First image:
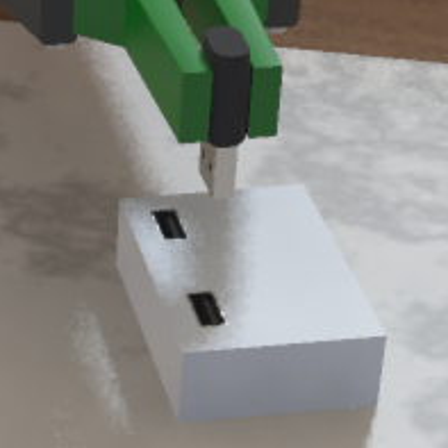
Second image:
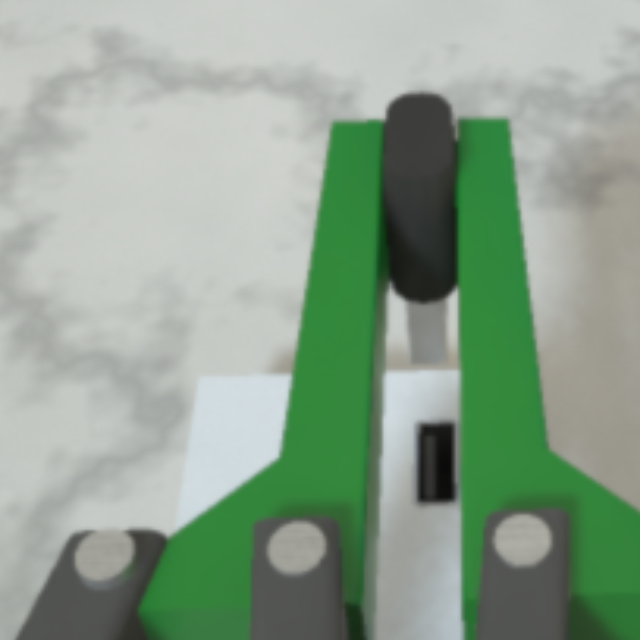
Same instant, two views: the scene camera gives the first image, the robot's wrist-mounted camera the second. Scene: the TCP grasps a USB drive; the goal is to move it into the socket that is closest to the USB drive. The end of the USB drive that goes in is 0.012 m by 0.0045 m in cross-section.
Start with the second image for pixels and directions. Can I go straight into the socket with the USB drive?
Yes. It's lined up and straight, so slide it straight in.
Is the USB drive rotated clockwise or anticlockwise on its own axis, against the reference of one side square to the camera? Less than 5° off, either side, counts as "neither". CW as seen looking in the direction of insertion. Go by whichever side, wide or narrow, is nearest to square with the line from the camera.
neither
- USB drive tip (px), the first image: (216, 184)
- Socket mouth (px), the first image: (206, 309)
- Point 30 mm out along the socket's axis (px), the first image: (216, 182)
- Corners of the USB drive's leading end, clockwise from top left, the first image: (198, 170), (219, 169), (234, 198), (212, 200)
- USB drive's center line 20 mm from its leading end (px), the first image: (222, 94)
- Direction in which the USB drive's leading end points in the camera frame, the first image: [0.03, 0.81, 0.59]
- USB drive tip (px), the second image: (428, 324)
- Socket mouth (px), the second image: (436, 462)
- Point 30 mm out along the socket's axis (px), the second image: (428, 319)
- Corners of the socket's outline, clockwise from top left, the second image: (418, 423), (455, 422), (455, 502), (416, 503)
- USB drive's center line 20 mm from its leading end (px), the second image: (422, 208)
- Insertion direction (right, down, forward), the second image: [-0.02, 0.74, 0.67]
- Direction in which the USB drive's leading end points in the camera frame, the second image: [-0.02, 0.74, 0.67]
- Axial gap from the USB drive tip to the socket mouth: 29.4 mm
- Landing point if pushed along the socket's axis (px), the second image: (436, 463)
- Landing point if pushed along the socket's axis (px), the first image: (206, 308)
